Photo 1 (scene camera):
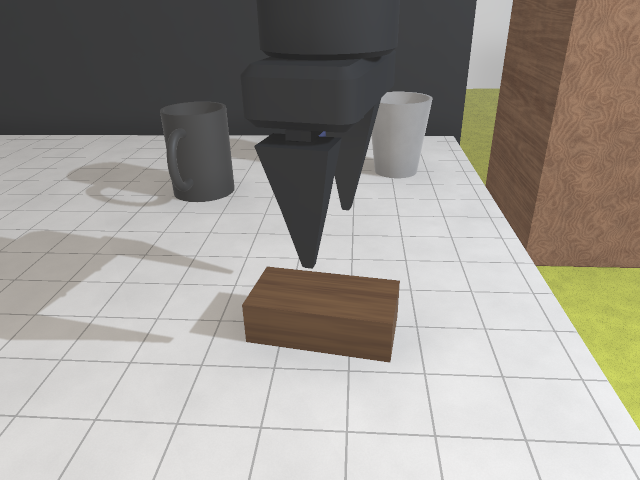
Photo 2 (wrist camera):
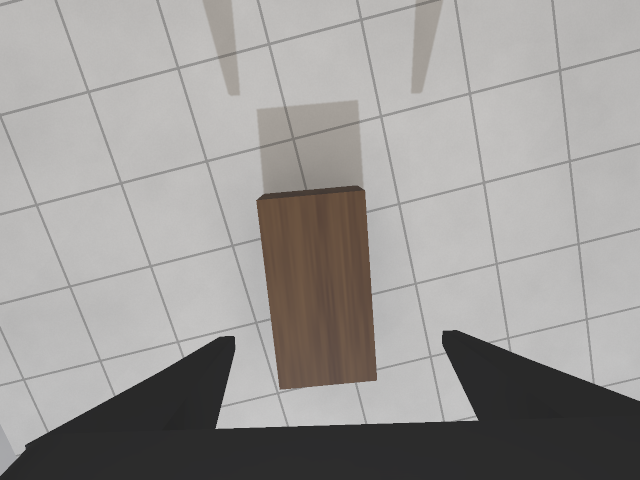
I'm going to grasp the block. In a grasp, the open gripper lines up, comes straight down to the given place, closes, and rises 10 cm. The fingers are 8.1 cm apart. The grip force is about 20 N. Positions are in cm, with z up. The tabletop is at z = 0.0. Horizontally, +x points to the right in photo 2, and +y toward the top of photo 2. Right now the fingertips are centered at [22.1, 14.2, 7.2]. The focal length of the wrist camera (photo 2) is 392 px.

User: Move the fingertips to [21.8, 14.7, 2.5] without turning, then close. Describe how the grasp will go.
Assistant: It's held firmly, and lifts cleanly.
